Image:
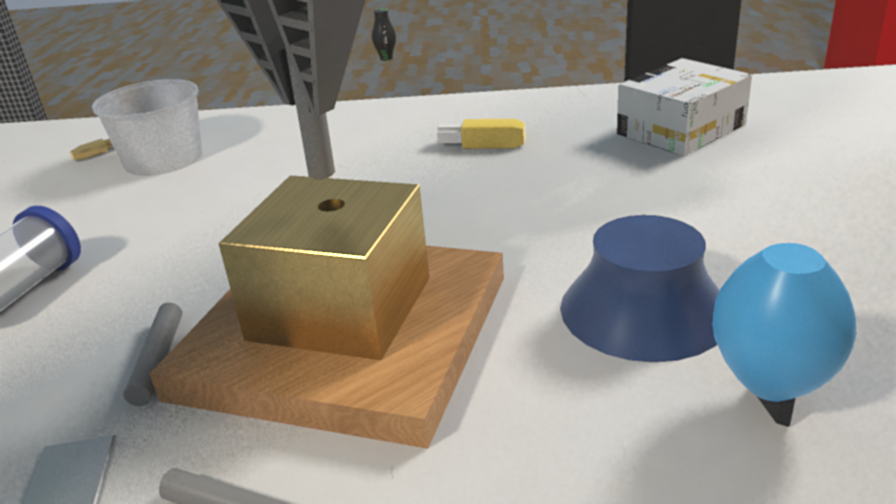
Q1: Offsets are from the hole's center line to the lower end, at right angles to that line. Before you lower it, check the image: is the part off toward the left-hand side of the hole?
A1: Yes
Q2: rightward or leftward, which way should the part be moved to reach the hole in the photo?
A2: rightward
